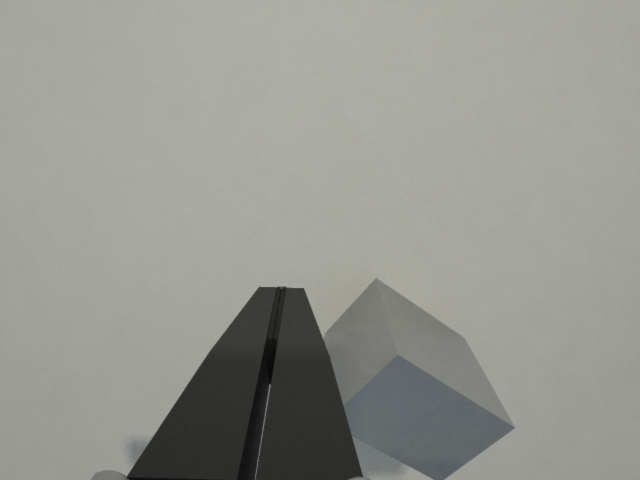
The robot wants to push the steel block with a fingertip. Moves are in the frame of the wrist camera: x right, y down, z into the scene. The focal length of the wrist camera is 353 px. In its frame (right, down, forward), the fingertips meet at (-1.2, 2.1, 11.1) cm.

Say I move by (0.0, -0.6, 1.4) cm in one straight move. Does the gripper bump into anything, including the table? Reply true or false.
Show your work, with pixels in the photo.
Path of the gripper's tip: (282, 307) to (286, 282)
Height above the table: 2.6 cm to 1.1 cm
Nothing is in the way.
Answer: false

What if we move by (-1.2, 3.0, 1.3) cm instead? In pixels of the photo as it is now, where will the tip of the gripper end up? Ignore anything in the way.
(250, 387)

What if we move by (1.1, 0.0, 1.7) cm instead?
(318, 298)
